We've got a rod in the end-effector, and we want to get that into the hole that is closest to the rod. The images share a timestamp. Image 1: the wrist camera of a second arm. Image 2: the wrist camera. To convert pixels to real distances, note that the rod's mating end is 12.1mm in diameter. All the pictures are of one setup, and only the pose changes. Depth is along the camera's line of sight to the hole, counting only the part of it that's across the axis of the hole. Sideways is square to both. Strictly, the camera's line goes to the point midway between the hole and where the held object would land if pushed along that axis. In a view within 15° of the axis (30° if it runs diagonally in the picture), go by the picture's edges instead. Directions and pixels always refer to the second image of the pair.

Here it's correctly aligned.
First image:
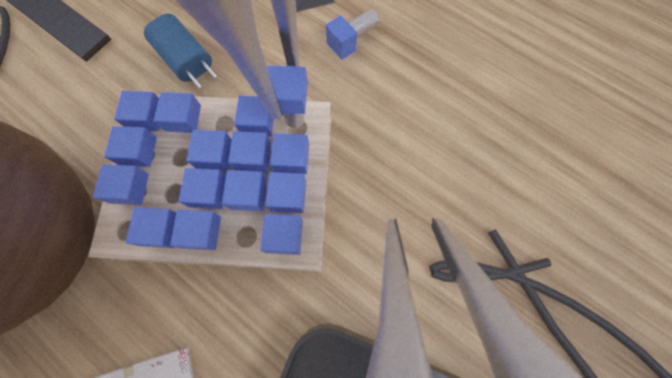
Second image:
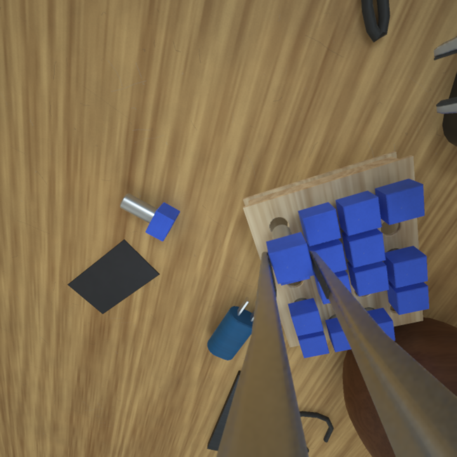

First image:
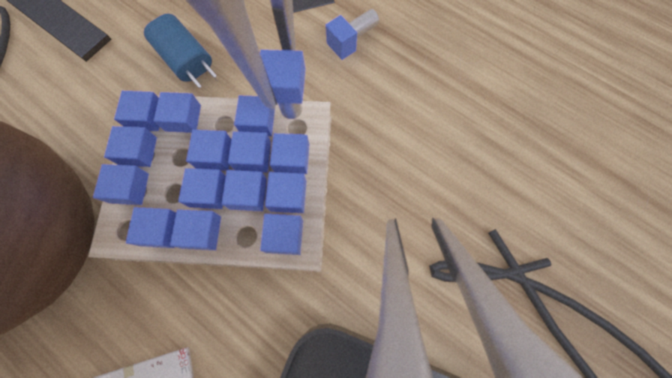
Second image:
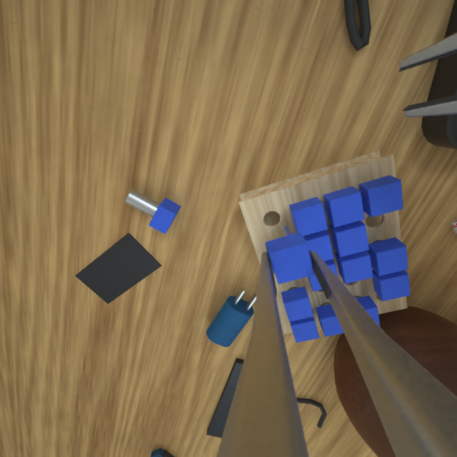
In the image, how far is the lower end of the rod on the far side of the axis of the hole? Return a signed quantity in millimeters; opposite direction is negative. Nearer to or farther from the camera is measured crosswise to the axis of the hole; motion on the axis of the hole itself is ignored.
0

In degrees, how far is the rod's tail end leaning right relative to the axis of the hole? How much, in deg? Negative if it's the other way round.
1.4

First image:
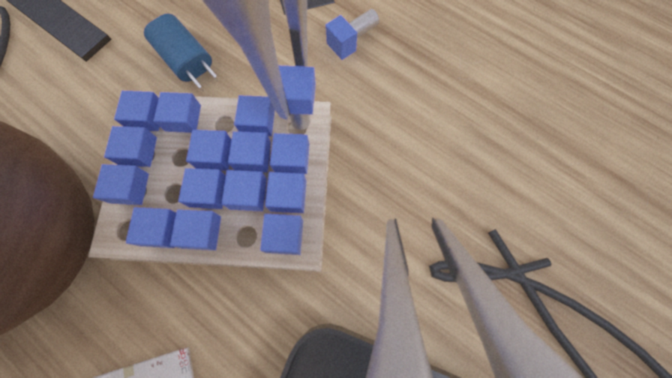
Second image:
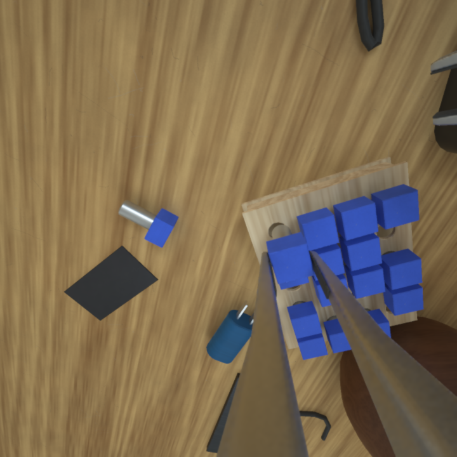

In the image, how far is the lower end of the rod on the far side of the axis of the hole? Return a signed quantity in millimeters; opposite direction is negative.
-4

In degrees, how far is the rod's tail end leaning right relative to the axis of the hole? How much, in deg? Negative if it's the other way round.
-1.7

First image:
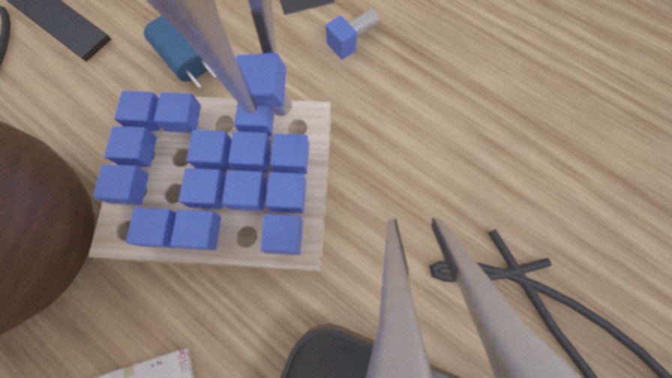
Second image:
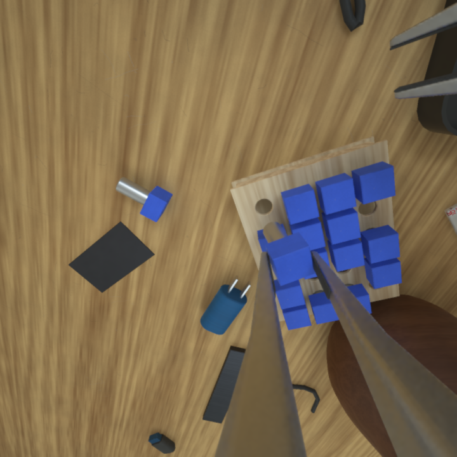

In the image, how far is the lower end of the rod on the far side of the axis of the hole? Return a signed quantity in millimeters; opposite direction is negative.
4

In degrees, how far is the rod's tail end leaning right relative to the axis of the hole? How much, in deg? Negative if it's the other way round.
10.0

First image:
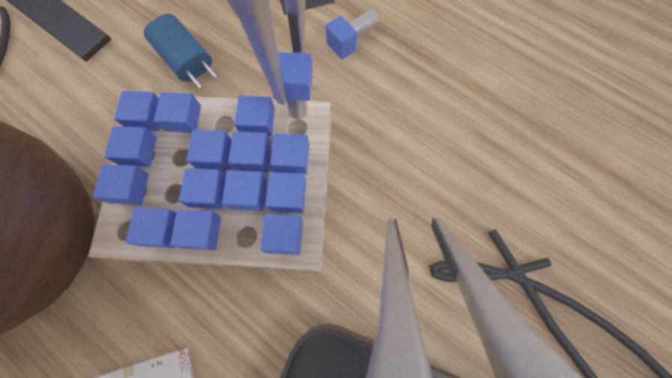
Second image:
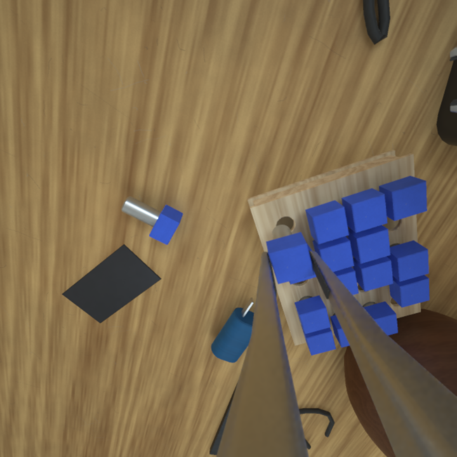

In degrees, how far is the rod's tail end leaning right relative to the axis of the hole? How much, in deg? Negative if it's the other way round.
-4.0
